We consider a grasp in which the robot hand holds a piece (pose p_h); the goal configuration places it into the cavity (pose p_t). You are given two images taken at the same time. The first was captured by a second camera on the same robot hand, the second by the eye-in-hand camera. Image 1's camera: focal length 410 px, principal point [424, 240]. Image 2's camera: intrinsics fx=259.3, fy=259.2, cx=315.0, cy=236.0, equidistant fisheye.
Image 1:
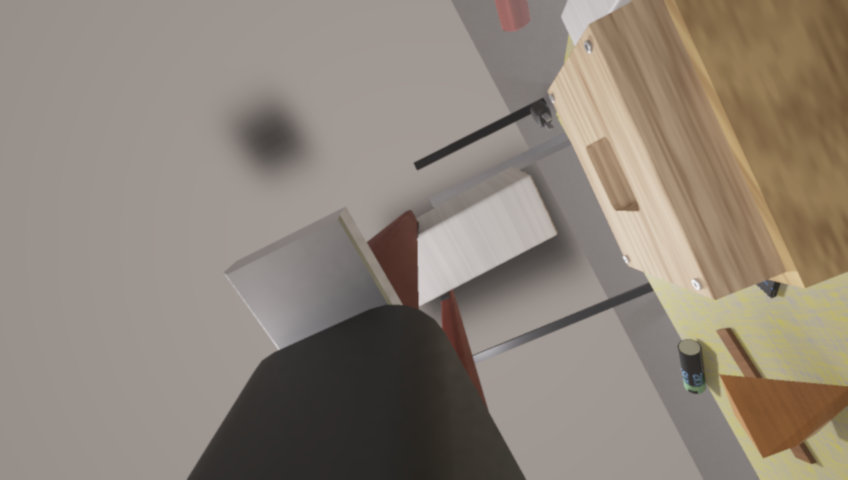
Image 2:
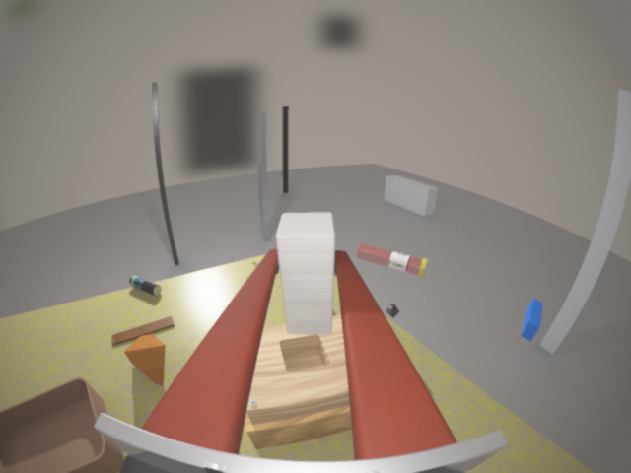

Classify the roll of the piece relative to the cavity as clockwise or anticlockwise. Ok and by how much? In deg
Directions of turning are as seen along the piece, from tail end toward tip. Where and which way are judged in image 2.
clockwise, 16°

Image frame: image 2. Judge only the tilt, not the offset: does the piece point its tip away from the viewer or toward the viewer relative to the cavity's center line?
away

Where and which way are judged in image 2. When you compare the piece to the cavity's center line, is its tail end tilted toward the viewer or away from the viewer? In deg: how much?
toward, 4°

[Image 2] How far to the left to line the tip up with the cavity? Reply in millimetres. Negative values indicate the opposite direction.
4.6

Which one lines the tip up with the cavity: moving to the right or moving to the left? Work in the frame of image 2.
left

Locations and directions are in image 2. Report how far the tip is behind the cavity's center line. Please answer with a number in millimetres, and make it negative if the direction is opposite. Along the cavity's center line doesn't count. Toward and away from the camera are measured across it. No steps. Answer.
3.9

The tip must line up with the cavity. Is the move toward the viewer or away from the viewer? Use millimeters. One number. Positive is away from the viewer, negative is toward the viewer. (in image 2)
-3.9
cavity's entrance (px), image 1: [610, 176]
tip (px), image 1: [534, 198]
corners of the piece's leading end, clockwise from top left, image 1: [512, 166], [531, 175], [557, 233], [536, 217]
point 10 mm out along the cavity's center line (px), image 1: [589, 186]
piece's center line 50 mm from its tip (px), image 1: [440, 248]
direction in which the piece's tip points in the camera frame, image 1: [0.88, -0.47, -0.10]
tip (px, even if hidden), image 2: [309, 319]
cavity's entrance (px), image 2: [303, 352]
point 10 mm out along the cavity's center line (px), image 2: [303, 344]
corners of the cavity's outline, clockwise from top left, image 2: [278, 340], [318, 333], [331, 364], [286, 372]
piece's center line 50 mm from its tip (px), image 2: [307, 263]
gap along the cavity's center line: 33.9 mm
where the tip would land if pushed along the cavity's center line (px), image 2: [309, 348]
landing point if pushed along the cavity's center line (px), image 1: [603, 166]
